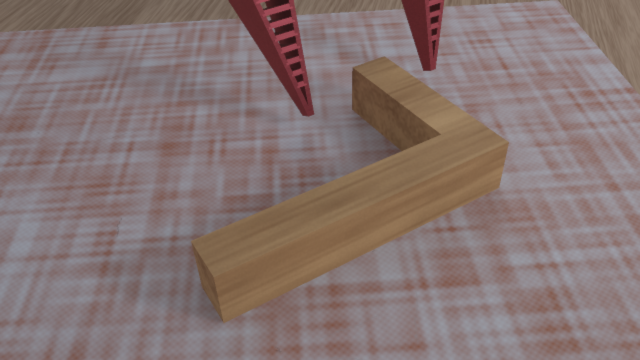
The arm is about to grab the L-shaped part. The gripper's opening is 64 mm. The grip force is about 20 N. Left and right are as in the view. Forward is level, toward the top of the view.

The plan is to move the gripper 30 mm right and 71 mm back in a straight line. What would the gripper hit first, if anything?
The L-shaped part
